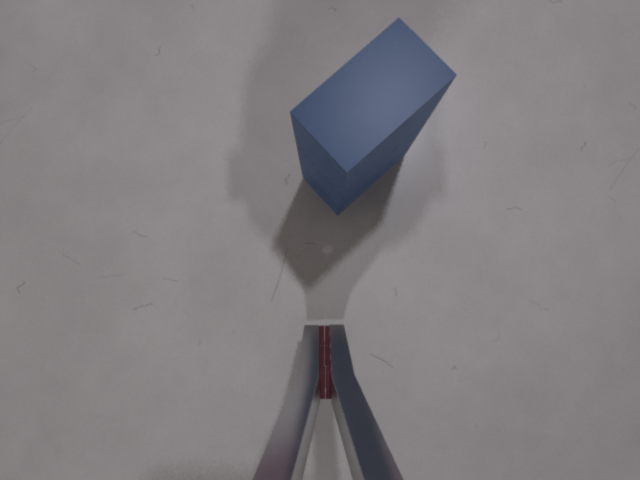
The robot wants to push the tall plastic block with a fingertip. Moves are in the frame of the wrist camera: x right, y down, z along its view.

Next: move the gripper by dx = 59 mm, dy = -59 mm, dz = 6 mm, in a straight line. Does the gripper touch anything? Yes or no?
No

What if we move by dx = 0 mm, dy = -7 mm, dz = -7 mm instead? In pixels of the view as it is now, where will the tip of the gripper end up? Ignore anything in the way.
(324, 324)

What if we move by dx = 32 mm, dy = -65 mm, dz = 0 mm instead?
(405, 174)
